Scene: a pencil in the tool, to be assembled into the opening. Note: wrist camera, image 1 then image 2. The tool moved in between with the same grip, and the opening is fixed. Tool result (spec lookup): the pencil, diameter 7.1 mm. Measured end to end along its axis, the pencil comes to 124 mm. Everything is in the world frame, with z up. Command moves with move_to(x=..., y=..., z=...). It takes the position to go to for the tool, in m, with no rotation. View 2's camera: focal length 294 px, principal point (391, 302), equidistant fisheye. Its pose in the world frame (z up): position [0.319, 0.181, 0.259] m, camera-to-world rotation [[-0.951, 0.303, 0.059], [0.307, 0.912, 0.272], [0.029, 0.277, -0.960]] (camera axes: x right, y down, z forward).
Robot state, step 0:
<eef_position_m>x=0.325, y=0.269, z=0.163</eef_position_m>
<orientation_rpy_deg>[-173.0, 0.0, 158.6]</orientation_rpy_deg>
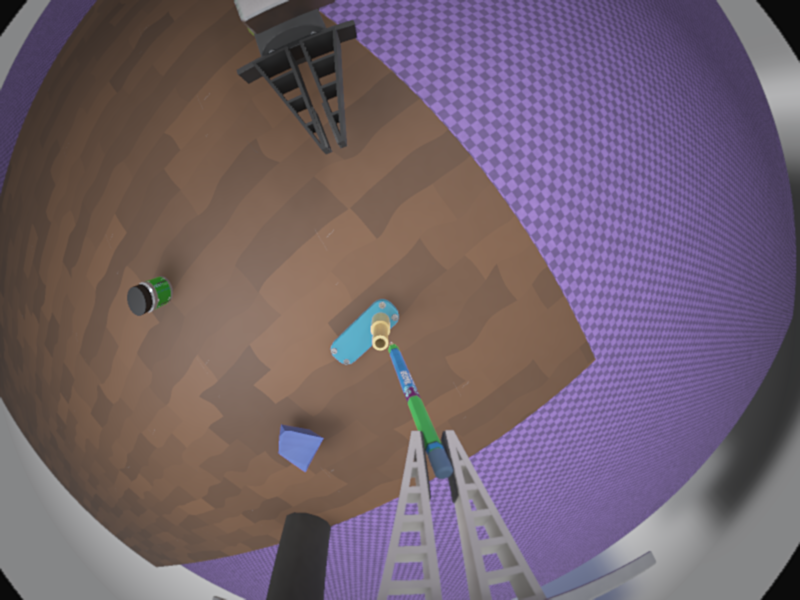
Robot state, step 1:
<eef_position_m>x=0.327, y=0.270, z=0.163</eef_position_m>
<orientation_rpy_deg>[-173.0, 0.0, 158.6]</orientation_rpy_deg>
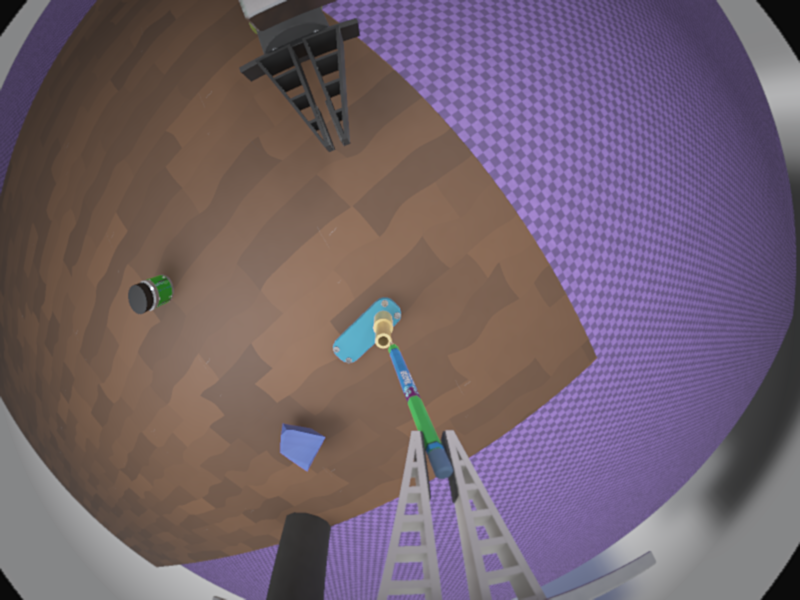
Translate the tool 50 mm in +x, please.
move_to(x=0.377, y=0.270, z=0.163)
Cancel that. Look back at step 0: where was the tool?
x=0.325, y=0.269, z=0.163
